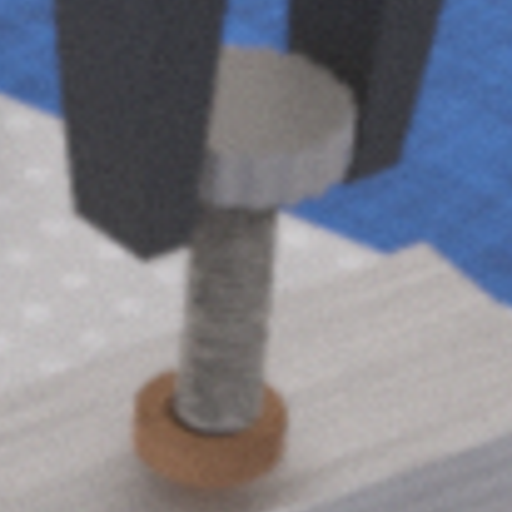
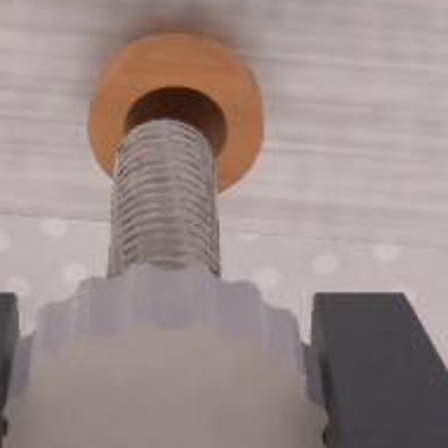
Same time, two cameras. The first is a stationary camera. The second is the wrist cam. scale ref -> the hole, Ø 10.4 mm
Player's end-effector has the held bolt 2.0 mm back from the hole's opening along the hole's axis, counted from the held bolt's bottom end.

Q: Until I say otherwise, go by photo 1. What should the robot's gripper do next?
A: Swing the held bolt's rear end 2.6 degrees closer to the camera, pivoting on its tip. Shift the held bolt 0.7 mm left and 2.3 mm farther from the camera. Then guide it straight in.
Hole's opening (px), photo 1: (211, 410)
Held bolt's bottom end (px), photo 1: (217, 408)
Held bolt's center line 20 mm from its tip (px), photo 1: (230, 257)
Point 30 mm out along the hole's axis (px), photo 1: (231, 189)
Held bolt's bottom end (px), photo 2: (164, 160)
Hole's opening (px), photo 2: (175, 130)
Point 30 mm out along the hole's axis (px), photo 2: (168, 332)
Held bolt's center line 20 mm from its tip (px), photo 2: (164, 283)
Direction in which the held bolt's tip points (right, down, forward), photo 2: [0.00, -0.47, 0.88]
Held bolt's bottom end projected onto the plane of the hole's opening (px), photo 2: (165, 149)
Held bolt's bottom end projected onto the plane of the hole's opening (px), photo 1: (216, 423)
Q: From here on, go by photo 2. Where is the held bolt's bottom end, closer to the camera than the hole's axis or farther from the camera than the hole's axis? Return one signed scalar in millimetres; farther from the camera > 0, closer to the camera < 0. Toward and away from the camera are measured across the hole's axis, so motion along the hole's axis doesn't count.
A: 2.2
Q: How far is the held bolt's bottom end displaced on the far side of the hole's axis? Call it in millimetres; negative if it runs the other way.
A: 2.2
